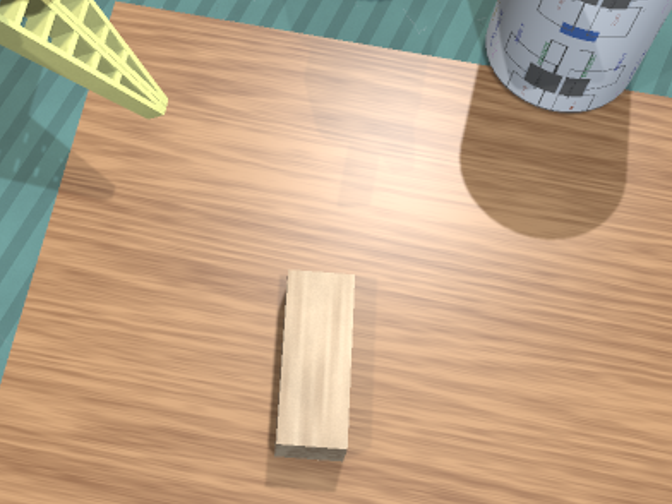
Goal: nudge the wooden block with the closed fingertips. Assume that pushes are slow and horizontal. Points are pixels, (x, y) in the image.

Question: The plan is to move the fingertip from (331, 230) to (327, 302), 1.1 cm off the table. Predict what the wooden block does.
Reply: It slides along with almost no turn.
